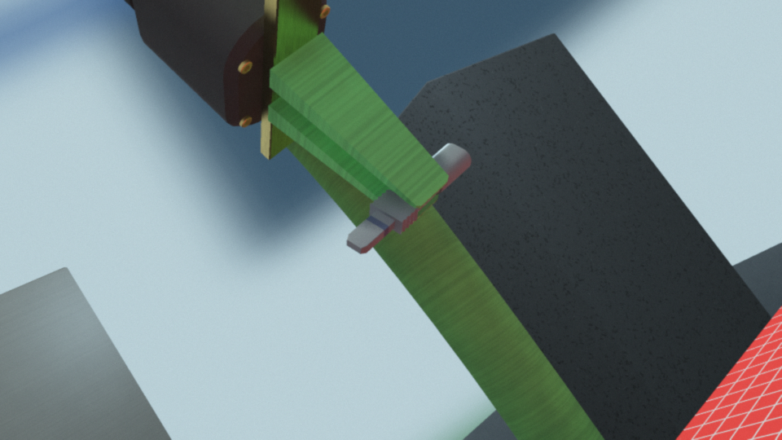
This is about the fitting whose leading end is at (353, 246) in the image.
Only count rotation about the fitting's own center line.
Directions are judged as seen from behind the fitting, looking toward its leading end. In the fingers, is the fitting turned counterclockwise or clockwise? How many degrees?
18° clockwise
